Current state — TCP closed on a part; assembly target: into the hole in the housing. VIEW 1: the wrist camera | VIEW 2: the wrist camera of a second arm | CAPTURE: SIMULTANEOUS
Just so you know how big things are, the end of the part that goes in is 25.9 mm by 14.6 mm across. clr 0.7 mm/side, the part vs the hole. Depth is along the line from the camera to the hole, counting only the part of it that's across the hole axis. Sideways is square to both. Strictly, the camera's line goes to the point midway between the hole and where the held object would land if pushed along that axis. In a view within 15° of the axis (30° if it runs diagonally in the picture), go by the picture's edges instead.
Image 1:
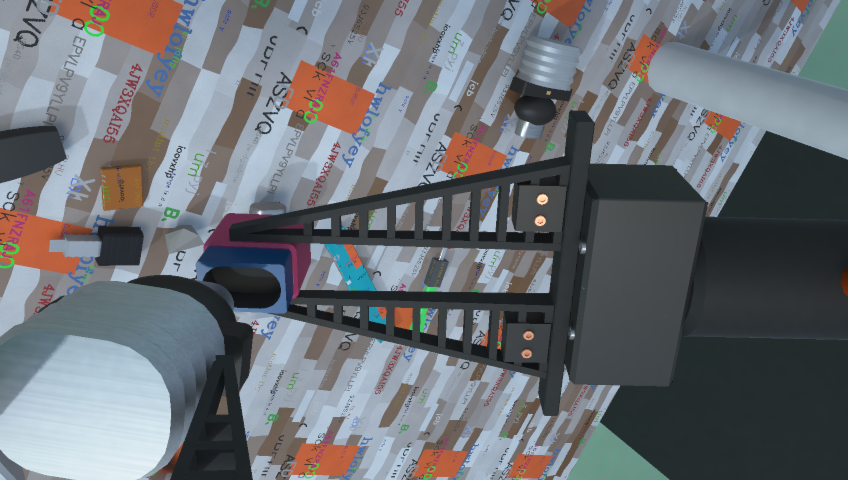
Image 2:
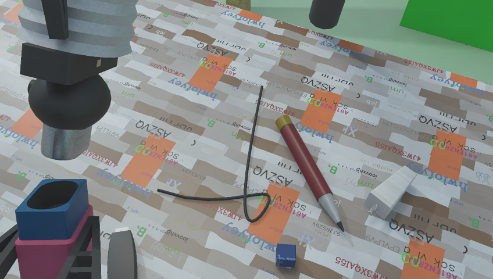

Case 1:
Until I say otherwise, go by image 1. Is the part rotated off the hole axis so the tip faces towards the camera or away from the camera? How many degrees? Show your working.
If it were straight, the part would be seen about 35° from end-on
It's seen about 26° from end-on
Its tail end leans 35 - 26 = 9° towards the camera, so its tip points away from the camera
Final answer: Away, 9°

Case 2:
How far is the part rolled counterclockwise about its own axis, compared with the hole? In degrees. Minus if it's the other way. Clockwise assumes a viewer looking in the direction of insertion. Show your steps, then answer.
Across its tip, its midline runs from (158, 295) to (232, 306)
Matched to the hole, that would run from (158, 299) to (232, 302)
So it's rolled about 6° clockwise
Final answer: -6

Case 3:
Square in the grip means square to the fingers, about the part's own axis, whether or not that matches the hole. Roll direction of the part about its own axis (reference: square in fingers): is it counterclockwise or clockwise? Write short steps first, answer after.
Across its tip, its midline runs from (158, 295) to (232, 306)
Square in the fingers, that would run from (158, 299) to (232, 301)
So it's rolled about 8° clockwise
Final answer: Clockwise

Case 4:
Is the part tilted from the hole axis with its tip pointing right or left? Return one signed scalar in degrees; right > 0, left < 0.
6

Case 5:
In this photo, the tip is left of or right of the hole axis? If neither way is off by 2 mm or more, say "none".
Left

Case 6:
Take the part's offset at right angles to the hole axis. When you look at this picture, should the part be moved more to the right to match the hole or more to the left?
right

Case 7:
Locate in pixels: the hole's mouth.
(241, 287)

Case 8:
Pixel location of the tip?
(195, 300)

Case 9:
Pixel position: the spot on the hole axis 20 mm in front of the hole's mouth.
(225, 317)

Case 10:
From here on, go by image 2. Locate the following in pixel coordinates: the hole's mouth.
(53, 194)

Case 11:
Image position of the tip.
(65, 149)

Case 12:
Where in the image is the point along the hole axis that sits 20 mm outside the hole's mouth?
(48, 147)

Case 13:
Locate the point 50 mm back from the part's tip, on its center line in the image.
(80, 30)

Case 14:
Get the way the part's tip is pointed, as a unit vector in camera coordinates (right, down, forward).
[-0.23, 0.93, 0.29]

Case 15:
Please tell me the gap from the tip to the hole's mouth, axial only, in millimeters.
15.4 mm

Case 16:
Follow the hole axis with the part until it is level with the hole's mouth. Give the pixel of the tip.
(69, 183)

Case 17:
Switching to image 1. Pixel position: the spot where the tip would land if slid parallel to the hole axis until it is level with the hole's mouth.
(210, 278)
